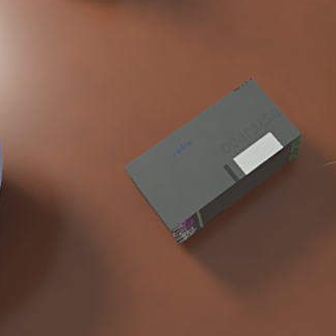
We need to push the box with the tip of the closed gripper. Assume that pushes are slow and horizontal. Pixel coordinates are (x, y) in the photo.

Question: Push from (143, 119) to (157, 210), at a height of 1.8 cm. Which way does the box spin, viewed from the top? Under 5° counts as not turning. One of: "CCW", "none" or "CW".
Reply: CCW
